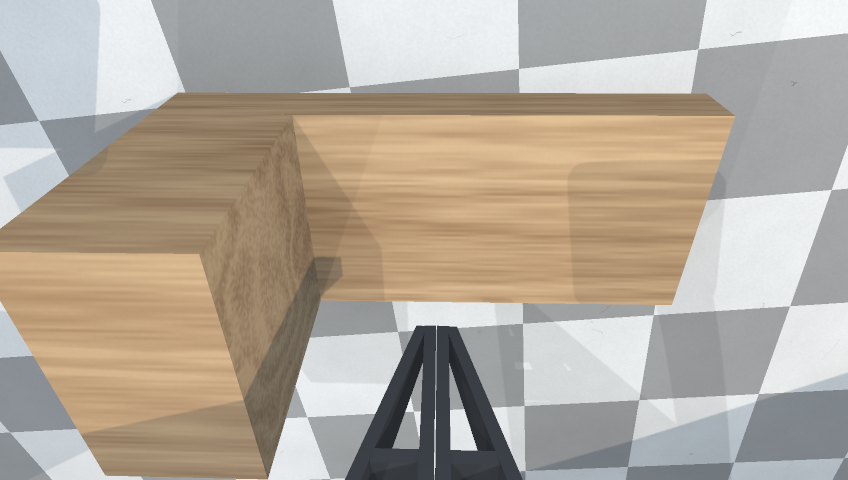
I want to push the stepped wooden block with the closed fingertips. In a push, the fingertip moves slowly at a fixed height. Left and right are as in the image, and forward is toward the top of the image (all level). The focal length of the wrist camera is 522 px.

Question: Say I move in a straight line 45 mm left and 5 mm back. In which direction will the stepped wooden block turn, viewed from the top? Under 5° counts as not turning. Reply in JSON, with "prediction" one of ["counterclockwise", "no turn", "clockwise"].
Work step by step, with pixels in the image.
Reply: The push goes from (436, 337) to (215, 349).
In the image, it goes mostly left.
The center of mass is at (340, 237). Projected to the push's height, it's at (309, 341).
The push's line passes through the center of mass.
Pushing left, through the center of mass, slides it with almost no turn.
Answer: {"prediction": "no turn"}
